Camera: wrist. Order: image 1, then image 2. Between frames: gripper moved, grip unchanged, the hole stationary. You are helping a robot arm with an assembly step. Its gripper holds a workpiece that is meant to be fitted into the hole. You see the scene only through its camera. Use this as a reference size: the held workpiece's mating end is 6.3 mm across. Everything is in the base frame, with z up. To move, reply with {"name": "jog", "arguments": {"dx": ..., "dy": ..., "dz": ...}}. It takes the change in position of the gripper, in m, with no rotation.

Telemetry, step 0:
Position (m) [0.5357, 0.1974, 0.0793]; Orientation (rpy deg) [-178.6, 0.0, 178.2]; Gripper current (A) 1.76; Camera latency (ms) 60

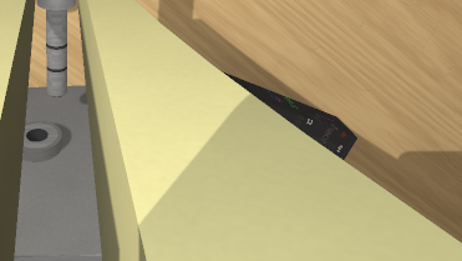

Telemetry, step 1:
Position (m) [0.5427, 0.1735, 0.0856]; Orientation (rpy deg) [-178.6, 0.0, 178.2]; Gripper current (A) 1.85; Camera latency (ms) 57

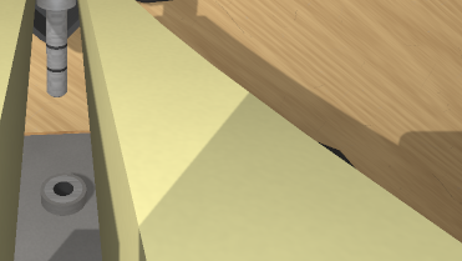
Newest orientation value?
[-178.6, 0.0, 178.2]
